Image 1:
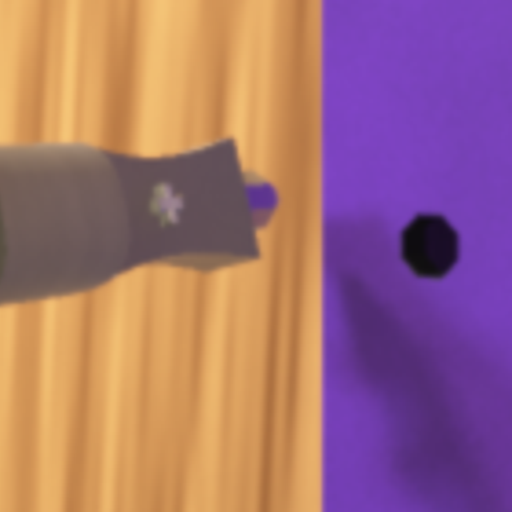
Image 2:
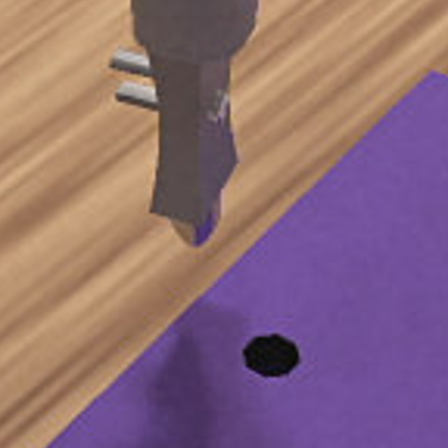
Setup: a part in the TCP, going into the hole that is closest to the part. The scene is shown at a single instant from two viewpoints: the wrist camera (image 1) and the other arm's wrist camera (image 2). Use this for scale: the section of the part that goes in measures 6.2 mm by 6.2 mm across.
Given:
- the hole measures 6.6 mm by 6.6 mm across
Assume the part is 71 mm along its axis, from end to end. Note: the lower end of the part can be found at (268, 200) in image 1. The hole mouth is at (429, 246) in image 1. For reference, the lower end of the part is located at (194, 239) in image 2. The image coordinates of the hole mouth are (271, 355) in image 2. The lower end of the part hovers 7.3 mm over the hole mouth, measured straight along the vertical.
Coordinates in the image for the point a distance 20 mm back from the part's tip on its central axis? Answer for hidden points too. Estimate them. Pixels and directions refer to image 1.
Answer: (162, 210)
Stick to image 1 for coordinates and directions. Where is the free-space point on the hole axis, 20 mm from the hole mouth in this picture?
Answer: (336, 263)
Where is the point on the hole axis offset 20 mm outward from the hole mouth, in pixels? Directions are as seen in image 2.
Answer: (274, 244)
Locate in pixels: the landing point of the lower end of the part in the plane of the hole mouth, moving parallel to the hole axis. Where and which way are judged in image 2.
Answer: (194, 278)
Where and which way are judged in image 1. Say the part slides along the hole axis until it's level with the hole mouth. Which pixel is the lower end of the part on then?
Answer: (303, 195)
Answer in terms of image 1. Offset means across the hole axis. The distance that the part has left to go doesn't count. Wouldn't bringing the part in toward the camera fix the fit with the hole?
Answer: Yes
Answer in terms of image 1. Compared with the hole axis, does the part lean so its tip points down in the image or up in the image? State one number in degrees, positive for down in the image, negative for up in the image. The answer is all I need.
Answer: 1
